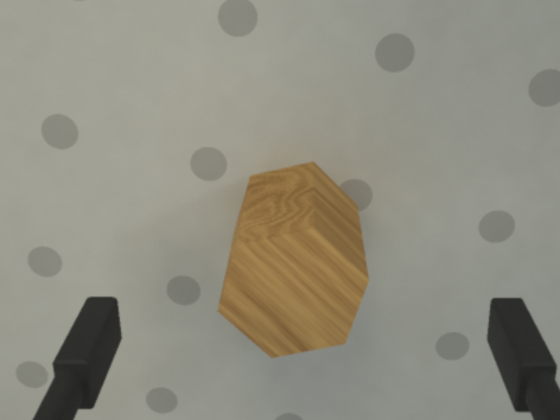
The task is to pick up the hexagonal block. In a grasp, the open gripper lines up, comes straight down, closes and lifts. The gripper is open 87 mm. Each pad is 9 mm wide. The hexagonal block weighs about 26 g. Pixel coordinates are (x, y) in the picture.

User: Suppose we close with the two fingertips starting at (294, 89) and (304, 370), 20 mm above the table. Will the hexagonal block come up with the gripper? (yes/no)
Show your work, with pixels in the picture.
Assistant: Way in: clear.
The fingers overlap it by 24 mm from their tips.
Width at the pads: 35 mm
Once gripped, the pads press on it about 5° from head-on.
Weight: about 26 g
Center of mass: (293, 252), 2 mm horizontally from the middle of where it's gripped
The pads can hold that.
Answer: yes
